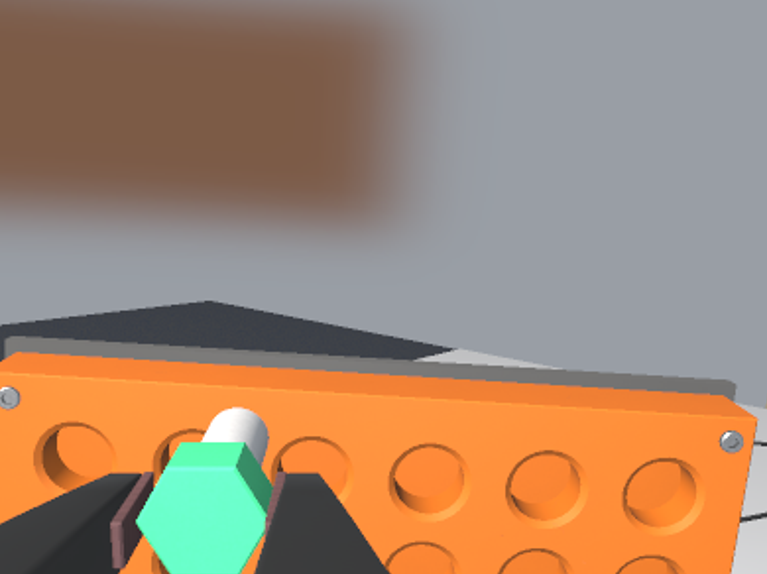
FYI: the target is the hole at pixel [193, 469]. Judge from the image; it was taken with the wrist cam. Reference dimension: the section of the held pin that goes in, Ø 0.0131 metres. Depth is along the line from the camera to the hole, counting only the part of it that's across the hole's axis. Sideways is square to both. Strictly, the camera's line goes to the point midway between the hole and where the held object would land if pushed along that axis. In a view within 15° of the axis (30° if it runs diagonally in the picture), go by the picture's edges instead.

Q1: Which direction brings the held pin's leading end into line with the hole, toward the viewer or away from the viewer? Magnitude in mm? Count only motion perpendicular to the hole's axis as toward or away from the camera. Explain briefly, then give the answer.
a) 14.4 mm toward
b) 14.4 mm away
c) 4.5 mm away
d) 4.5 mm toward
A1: Tip at (238,437), hole at (193,469)
Gap along the axis ≈ 9.6 mm
Pushed straight in, it lands at (243,425)
Its miss has a component of 60.5 px toward the viewer
Scale that way ≈ 4.21 px/mm
Offset = 60.5 / 4.21 = 14.4 mm
Answer: b

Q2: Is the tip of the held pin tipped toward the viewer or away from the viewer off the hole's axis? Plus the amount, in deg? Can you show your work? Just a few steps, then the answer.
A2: Tip at (238,437)
30 mm back along its center line: (218,484)
If it were straight, that would be at (218,484)
The difference has a component of 0.0 px toward the viewer
At about 5.12 px/mm, that's 0.0 / 5.12 = 0.0 mm
Its rear end leans asin(0.0 / 30) = 0° that way
Answer: 0°
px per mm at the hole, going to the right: 4.4
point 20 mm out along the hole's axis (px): (177,500)
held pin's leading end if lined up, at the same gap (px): (186,483)
